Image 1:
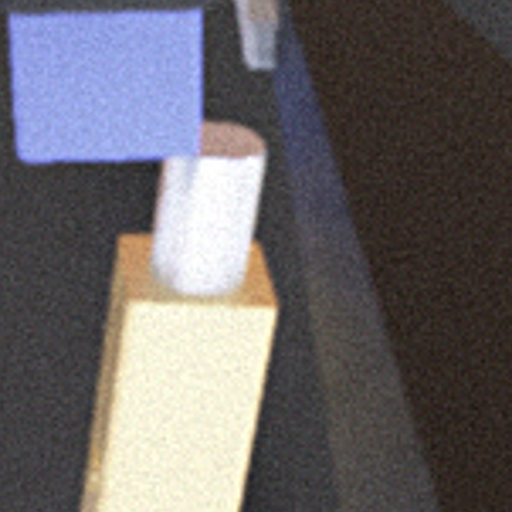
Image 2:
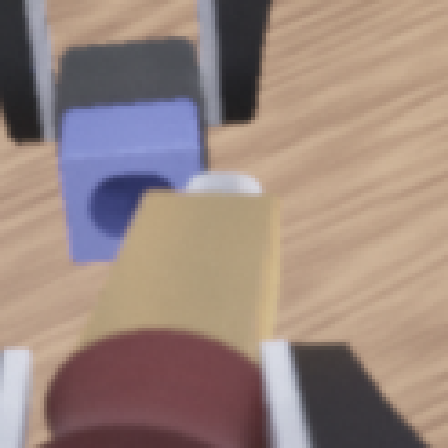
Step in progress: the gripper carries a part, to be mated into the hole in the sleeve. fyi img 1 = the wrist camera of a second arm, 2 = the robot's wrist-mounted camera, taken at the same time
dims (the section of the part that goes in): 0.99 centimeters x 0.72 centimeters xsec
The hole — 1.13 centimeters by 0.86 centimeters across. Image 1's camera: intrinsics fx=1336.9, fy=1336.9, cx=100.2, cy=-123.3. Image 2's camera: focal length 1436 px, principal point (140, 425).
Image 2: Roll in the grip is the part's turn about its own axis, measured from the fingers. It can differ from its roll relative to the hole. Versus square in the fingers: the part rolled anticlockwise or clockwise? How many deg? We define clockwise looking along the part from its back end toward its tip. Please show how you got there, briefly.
Across its tip, its midline runs from (184, 200) to (261, 202)
Square in the fingers, that would run from (184, 200) to (261, 201)
So it's rolled about 0°
Final answer: 0°

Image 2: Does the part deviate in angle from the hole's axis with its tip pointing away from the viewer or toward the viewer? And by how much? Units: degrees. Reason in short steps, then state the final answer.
If it were straight, the part would be seen about 23° from end-on
It's seen about 17° from end-on
Its back end leans 23 - 17 = 6° toward the viewer, so its tip points away from the viewer
Final answer: away, 6°

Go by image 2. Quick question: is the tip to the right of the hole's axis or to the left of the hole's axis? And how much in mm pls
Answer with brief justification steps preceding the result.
Tip at (223, 201), hole at (134, 206)
Gap along the axis ≈ 2.9 mm
Pushed straight in, it lands at (221, 192)
Its miss has a component of 88.7 px to the right
Scale that way ≈ 8.2 px/mm
Offset = 88.7 / 8.2 = 10.8 mm
Final answer: right, 10.8 mm

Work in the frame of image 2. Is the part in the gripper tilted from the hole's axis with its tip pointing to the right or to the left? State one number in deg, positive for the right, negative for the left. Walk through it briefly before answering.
Tip at (223, 201)
50 mm back along its center line: (177, 362)
If it were straight, that would be at (256, 414)
The difference has a component of 74.4 px to the left
At about 11.18 px/mm, that's 74.4 / 11.18 = 6.7 mm
Its back end leans asin(6.7 / 50) = 8° that way, so its tip points to the right
Final answer: 8

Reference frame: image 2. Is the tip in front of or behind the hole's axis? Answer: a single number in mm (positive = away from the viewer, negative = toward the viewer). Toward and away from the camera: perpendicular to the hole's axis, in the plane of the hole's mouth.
-0.8

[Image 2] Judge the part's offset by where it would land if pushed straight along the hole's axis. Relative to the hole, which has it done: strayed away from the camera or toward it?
toward

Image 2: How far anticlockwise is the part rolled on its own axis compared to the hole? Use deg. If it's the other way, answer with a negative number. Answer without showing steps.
-4

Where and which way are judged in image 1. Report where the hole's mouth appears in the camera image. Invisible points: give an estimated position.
(107, 114)

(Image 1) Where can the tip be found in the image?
(217, 140)

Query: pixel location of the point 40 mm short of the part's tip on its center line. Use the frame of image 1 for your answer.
(165, 456)

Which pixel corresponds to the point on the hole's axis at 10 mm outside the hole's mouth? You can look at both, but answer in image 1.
(109, 194)

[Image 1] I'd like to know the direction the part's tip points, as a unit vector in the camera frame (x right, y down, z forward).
[0.11, -0.93, -0.34]

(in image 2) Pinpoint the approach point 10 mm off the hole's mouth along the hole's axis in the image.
(134, 239)

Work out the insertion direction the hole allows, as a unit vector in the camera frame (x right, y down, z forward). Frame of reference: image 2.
[-0.01, -0.52, 0.86]

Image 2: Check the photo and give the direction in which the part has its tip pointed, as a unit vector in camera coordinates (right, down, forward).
[0.13, -0.43, 0.89]

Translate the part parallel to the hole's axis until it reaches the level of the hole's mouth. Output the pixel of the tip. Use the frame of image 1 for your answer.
(217, 117)
